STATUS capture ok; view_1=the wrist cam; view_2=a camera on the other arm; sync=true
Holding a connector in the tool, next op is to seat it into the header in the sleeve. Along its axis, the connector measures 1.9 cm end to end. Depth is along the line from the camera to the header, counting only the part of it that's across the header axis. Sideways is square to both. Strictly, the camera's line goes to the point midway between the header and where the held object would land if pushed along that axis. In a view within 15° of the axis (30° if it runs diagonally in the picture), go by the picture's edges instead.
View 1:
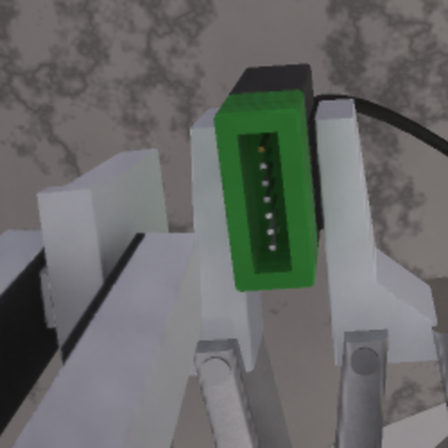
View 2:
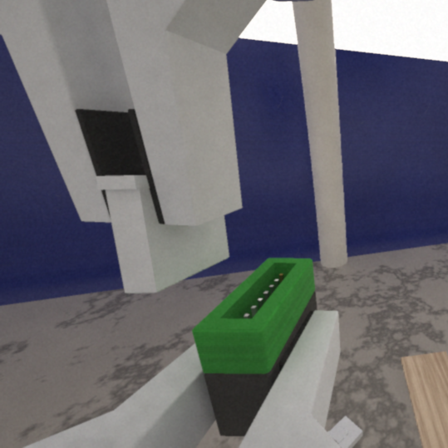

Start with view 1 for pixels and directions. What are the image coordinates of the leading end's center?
[150, 225]
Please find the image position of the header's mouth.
[265, 204]
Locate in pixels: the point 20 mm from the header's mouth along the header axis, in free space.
[237, 299]
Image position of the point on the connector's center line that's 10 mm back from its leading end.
[116, 259]
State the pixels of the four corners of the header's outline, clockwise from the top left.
[237, 134], [277, 131], [292, 271], [253, 274]
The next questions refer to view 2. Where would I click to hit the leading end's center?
[186, 272]
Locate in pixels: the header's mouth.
[265, 285]
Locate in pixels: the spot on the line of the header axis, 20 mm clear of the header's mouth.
[249, 187]
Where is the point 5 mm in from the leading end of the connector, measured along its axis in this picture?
[183, 248]
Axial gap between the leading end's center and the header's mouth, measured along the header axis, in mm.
3.0 mm
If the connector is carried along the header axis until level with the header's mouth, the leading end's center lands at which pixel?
[190, 285]
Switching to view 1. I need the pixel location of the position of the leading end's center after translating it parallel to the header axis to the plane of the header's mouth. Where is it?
[157, 214]
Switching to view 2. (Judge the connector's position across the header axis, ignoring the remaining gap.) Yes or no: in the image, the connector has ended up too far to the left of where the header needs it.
Yes
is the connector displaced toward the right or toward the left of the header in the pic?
toward the left
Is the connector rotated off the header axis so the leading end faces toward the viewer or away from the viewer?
Toward
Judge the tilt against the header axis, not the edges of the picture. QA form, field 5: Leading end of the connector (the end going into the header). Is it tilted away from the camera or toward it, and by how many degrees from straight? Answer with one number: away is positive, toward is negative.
-8°
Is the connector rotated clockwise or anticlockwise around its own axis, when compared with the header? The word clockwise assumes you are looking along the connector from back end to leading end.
Anticlockwise
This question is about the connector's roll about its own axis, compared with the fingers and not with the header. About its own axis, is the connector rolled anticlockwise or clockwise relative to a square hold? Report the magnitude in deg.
7° anticlockwise
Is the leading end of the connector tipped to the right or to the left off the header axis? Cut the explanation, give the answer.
Left
